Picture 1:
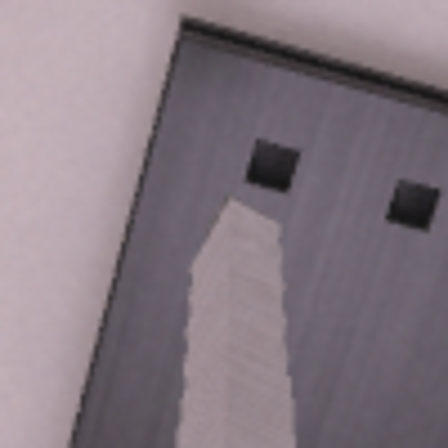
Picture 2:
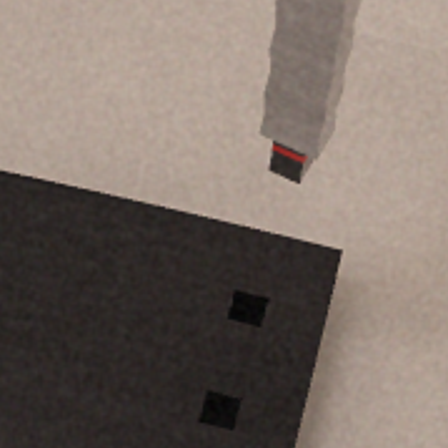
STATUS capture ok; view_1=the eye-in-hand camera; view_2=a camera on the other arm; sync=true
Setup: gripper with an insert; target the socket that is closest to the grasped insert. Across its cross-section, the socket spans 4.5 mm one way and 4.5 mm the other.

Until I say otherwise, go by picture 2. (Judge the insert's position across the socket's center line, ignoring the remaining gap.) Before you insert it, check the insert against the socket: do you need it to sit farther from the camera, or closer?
Closer
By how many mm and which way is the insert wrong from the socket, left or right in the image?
2.5 mm right
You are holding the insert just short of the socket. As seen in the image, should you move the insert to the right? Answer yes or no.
No
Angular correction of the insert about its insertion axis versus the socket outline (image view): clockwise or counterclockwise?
counterclockwise
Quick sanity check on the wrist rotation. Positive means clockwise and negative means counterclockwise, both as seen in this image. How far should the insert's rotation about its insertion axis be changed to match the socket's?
-13°
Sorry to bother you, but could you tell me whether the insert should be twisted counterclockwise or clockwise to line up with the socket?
Counterclockwise
